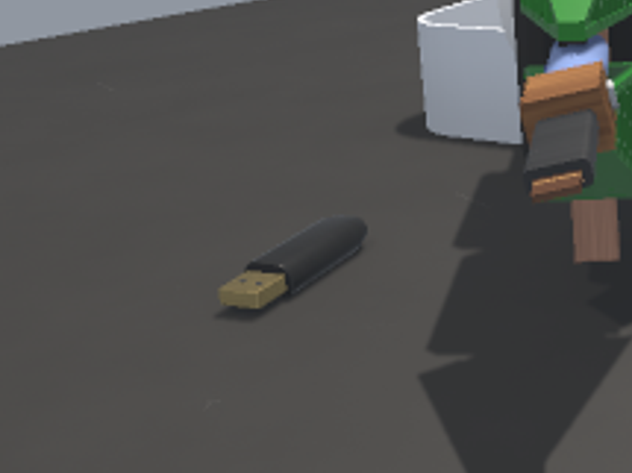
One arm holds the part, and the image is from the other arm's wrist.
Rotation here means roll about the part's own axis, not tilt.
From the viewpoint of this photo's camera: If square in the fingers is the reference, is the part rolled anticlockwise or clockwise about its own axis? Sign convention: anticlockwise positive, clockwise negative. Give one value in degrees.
11
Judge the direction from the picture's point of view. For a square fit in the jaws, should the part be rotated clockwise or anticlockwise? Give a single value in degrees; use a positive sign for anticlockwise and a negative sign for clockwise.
-11
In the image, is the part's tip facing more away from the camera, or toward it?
Toward
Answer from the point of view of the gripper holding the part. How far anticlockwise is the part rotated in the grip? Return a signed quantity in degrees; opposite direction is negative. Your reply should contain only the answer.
-11
